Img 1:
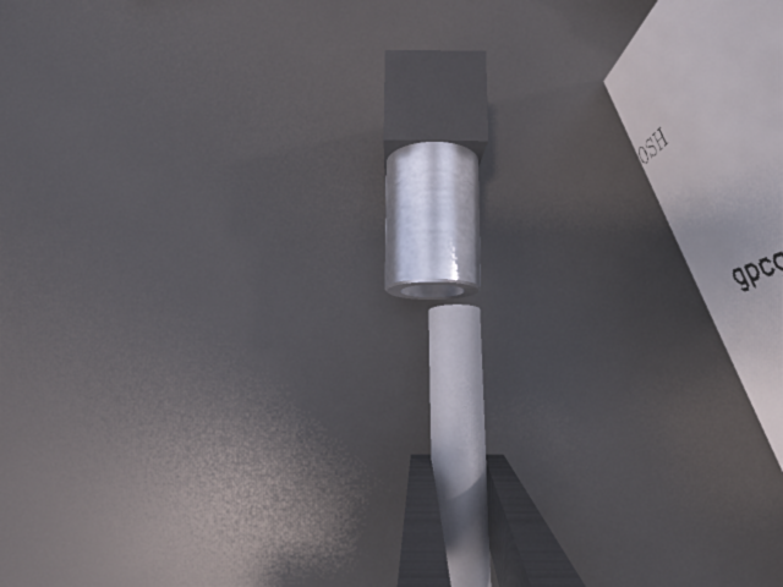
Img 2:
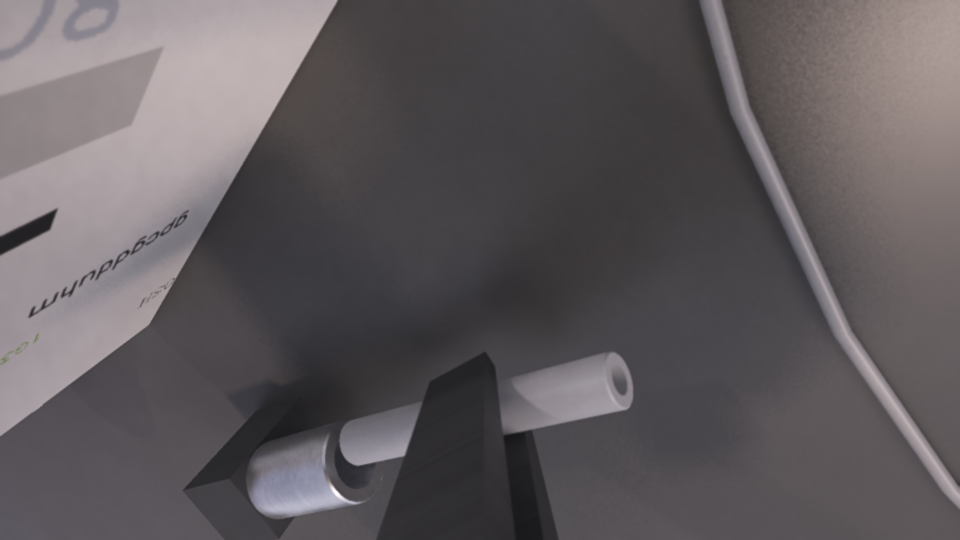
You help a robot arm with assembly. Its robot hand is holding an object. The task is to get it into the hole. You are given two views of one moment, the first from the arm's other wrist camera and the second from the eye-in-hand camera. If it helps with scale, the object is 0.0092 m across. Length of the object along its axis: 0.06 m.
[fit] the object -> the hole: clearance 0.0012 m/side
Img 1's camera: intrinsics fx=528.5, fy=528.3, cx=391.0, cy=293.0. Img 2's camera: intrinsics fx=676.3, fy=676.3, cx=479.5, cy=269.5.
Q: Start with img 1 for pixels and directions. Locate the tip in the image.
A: (454, 310)
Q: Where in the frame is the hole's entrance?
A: (432, 291)
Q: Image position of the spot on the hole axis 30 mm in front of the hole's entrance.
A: (433, 464)
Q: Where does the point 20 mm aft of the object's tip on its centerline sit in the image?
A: (457, 424)
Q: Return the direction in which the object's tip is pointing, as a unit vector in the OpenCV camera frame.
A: [0.00, -0.97, 0.23]
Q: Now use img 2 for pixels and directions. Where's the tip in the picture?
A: (357, 442)
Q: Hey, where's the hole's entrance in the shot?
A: (355, 460)
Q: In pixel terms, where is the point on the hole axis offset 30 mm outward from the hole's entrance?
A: (469, 433)
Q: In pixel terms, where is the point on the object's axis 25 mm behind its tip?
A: (449, 420)
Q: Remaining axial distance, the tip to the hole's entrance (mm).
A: 3.3 mm
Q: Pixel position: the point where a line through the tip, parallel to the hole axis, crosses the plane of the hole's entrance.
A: (345, 445)
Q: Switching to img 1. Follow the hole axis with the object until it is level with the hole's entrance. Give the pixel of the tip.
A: (453, 292)
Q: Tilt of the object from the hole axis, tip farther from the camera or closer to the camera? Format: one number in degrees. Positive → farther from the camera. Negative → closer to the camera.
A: 2
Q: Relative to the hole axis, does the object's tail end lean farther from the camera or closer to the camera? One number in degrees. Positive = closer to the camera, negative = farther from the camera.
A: 2
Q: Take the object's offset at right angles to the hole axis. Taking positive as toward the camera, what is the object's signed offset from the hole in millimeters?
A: -0.7 mm
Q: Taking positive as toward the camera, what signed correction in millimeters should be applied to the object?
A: +0.7 mm
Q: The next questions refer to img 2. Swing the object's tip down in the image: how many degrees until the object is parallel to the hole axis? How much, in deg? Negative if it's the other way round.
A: 1
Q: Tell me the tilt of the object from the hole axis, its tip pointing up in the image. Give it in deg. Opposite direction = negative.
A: 1
